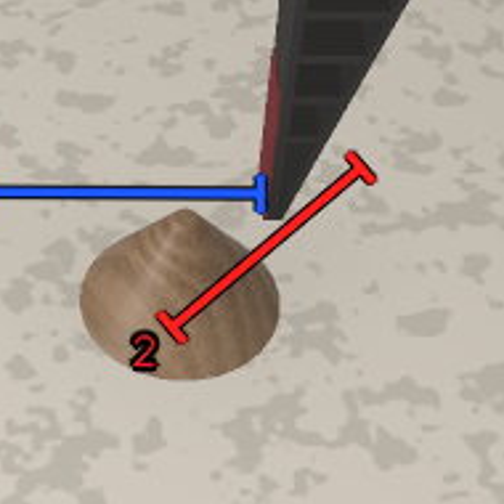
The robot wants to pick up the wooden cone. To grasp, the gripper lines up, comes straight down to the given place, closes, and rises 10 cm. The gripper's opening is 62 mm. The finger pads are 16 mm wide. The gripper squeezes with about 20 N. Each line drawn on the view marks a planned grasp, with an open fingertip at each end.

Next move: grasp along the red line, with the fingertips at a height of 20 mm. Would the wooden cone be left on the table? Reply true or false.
true
